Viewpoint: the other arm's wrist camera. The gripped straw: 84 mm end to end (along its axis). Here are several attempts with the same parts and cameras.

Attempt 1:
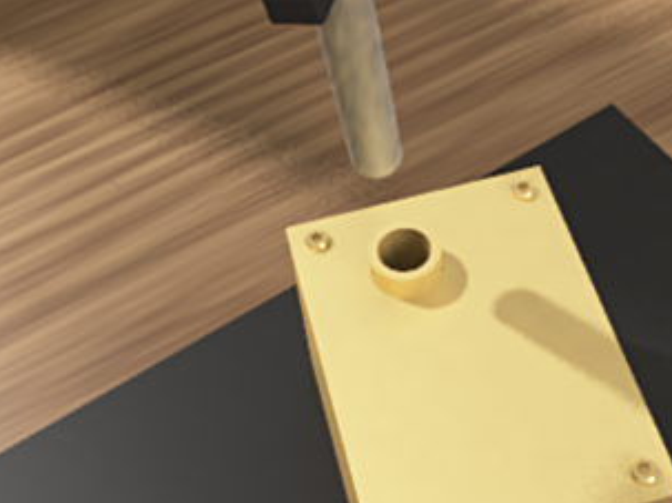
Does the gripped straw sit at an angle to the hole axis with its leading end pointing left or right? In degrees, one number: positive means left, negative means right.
-3
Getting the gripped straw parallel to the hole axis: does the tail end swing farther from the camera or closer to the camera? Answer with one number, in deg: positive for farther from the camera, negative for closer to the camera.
10
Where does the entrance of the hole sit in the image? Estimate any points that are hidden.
(404, 249)
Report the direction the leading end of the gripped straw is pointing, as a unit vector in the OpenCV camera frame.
[0.08, 0.49, 0.87]
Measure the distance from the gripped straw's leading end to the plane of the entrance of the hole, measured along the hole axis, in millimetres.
25.2 mm

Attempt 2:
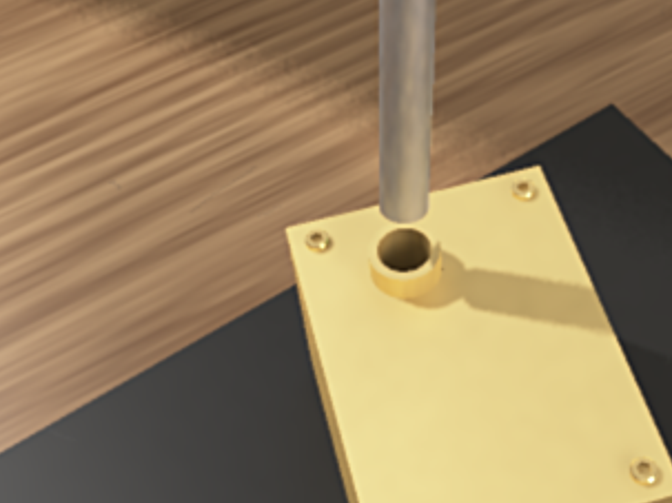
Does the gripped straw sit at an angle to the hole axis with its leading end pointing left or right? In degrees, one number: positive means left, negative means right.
4
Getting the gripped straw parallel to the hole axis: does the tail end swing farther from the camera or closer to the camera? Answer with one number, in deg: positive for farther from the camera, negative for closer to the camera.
-11
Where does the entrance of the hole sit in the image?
(404, 249)
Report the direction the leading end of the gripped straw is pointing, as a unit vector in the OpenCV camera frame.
[-0.03, 0.78, 0.62]
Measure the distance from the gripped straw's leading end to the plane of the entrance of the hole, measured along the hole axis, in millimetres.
11.3 mm

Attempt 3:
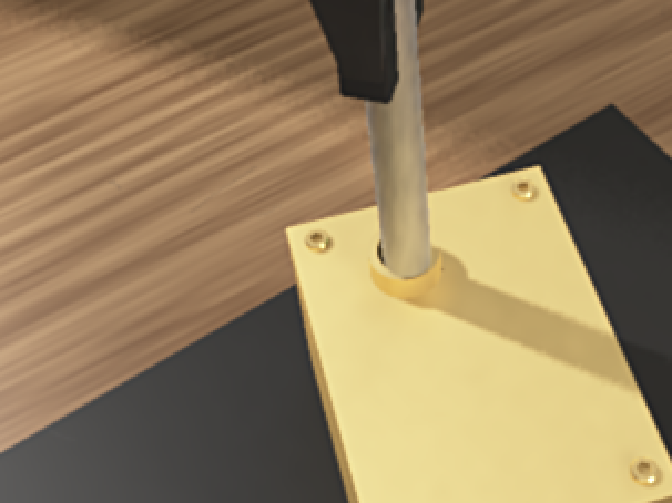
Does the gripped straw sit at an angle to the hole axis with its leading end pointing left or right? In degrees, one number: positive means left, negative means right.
0
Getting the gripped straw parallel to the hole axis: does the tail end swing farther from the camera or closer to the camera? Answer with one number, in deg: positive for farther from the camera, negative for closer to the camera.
0
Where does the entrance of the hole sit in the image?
(404, 249)
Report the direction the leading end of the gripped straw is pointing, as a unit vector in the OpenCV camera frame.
[0.04, 0.64, 0.77]
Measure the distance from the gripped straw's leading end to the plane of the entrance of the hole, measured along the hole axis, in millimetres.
0.2 mm

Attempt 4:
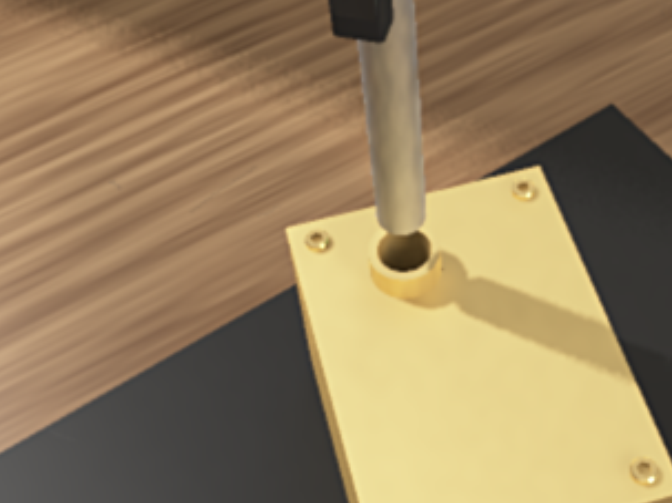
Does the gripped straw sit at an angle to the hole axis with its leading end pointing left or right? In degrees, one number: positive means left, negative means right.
0
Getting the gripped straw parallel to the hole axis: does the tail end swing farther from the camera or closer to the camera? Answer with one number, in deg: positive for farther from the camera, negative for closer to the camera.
0
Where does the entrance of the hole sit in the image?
(404, 249)
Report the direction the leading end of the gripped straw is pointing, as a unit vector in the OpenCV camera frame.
[0.03, 0.64, 0.77]
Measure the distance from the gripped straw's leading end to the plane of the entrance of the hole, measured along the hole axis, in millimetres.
11.3 mm

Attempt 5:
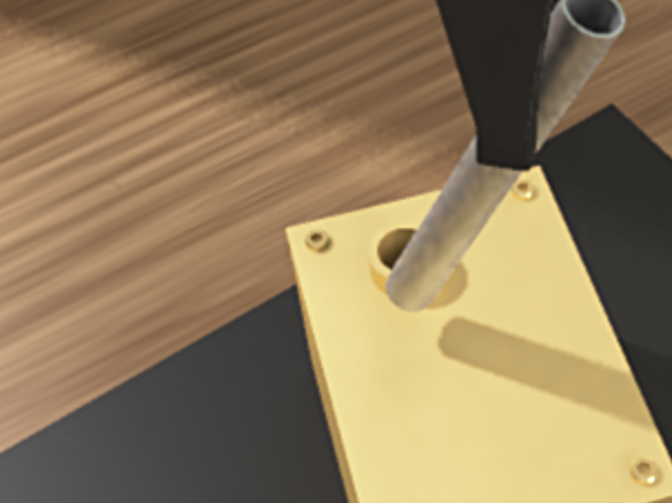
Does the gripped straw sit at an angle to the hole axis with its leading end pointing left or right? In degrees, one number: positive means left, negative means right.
20
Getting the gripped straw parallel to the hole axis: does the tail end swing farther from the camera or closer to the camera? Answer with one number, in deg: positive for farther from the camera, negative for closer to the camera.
7
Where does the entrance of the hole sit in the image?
(404, 249)
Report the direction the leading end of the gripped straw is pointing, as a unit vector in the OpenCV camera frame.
[-0.32, 0.54, 0.78]
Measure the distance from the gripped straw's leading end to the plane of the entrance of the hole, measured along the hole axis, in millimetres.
3.8 mm

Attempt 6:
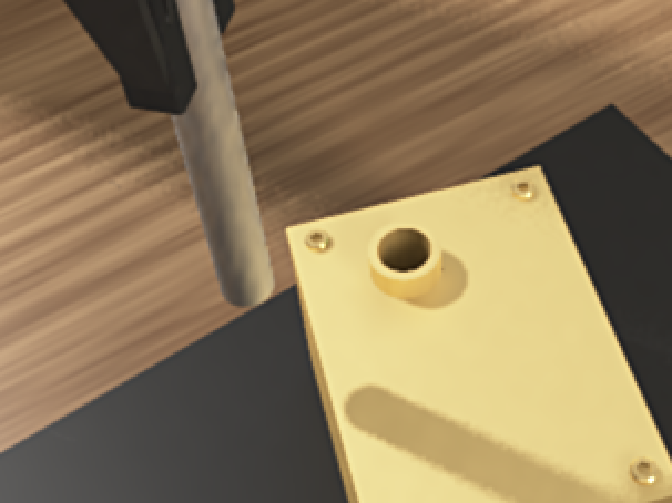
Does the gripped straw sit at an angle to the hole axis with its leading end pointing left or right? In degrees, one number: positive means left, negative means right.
0
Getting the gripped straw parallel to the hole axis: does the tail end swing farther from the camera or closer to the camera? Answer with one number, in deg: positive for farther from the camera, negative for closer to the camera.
0
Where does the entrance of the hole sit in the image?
(404, 249)
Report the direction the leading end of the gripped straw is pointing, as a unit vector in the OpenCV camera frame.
[0.03, 0.64, 0.77]
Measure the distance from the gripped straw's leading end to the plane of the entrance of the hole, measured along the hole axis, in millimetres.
18.8 mm

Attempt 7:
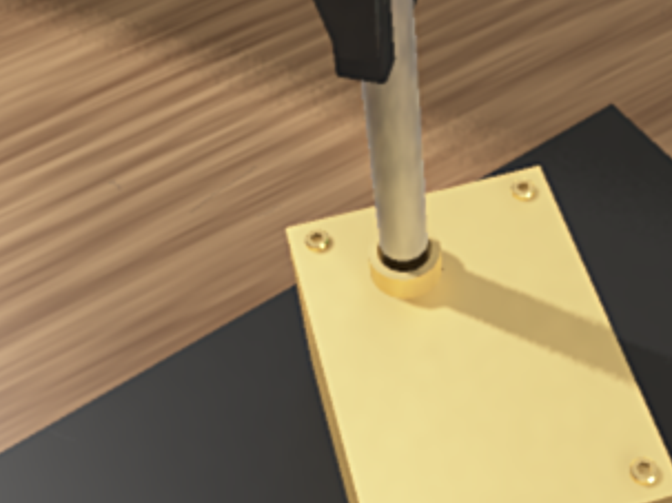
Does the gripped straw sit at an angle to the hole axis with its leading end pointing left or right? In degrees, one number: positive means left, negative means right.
0
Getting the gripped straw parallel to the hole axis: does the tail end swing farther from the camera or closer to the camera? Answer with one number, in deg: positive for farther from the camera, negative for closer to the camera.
1
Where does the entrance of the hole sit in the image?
(404, 249)
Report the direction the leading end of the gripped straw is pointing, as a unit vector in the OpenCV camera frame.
[0.04, 0.63, 0.77]
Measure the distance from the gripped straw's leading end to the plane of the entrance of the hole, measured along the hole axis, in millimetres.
3.2 mm

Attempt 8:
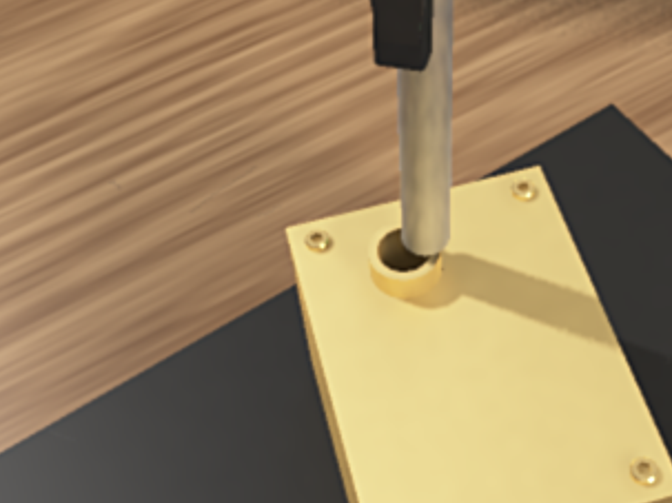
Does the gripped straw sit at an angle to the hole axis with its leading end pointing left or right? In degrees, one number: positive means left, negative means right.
2
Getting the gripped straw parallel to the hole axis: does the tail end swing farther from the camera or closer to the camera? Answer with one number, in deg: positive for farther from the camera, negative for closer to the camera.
-2
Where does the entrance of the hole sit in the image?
(404, 249)
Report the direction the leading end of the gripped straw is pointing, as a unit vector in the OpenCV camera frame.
[0.00, 0.66, 0.75]
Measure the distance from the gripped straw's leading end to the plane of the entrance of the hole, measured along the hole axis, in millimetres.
1.6 mm
